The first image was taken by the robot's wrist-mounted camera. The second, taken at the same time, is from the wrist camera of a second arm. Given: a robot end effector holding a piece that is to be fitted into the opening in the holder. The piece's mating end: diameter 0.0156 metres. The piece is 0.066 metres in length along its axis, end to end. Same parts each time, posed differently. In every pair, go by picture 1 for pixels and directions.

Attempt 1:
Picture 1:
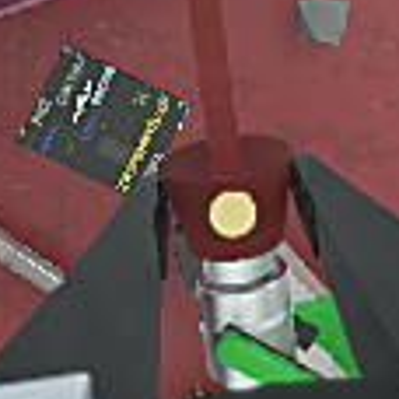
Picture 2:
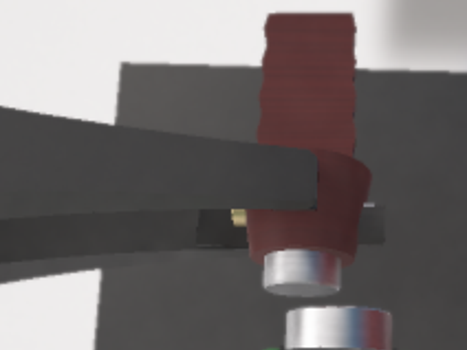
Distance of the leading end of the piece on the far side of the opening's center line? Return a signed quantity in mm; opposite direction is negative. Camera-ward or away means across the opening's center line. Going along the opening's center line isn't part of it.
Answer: -8

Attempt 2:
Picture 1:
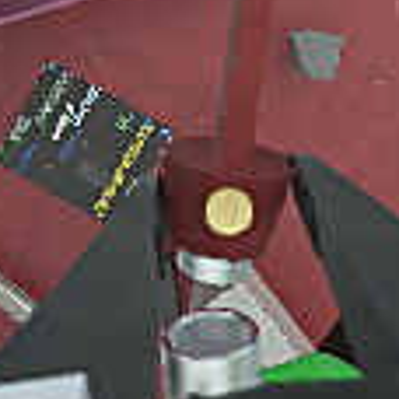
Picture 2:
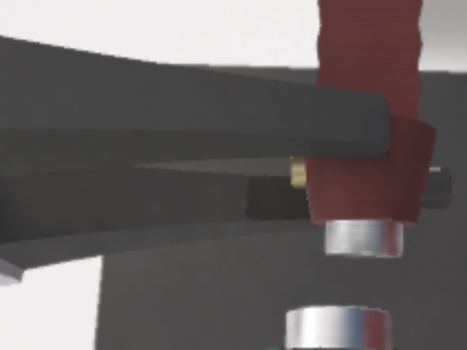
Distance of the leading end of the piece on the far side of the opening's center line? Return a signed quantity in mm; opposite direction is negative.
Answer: +5
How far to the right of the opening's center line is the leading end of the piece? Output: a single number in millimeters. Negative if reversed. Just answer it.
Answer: +2

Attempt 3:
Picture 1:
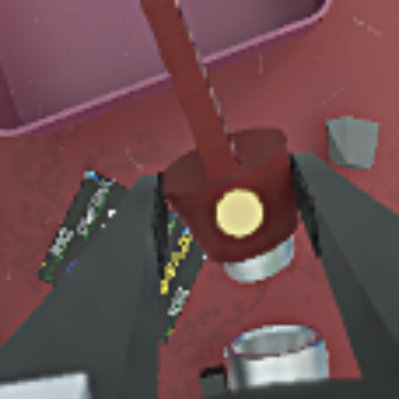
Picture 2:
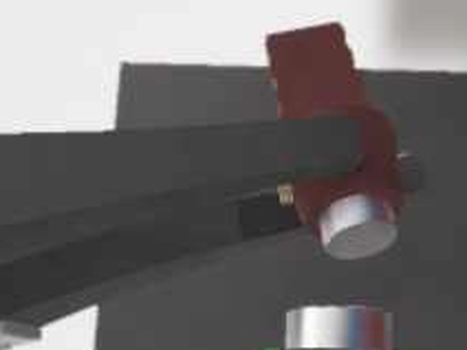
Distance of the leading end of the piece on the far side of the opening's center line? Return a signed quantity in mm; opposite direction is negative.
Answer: +4
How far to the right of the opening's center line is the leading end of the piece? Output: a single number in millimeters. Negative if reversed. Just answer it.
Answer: 0
